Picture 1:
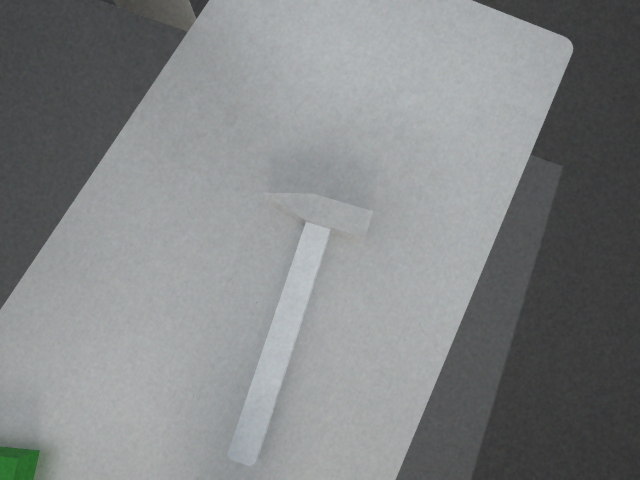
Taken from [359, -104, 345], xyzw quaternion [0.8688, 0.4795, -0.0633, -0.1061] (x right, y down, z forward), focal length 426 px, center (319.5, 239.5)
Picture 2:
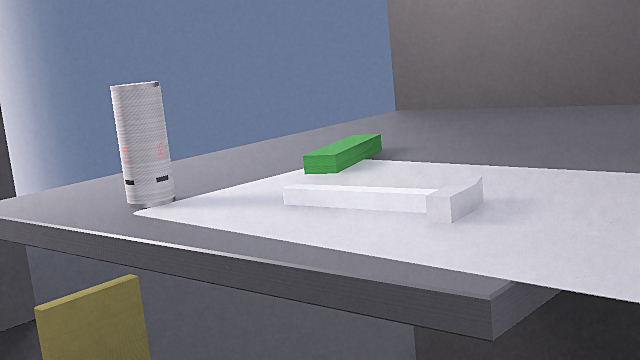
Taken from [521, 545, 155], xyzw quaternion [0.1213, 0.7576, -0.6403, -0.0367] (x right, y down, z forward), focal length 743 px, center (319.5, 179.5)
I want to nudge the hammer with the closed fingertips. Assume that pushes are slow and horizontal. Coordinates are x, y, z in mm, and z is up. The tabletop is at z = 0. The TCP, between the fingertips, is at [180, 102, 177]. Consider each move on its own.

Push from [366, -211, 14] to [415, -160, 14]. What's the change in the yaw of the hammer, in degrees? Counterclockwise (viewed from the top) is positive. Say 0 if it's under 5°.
21

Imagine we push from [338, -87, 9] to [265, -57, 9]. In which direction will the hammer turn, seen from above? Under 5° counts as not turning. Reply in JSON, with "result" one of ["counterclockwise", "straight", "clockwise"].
{"result": "clockwise"}

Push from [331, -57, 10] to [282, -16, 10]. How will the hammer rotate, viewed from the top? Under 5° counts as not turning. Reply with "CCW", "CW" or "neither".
CCW

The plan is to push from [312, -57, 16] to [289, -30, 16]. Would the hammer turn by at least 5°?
Yes

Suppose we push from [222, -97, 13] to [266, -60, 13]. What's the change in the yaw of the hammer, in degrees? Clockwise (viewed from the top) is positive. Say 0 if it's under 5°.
20

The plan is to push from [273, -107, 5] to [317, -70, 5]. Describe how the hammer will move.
It slides, and turns counterclockwise by about 45° (seen from above).

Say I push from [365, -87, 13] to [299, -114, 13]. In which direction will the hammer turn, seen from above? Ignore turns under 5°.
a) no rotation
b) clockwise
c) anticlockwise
b

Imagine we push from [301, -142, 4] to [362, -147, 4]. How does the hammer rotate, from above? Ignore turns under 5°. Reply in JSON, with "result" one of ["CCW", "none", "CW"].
{"result": "CCW"}
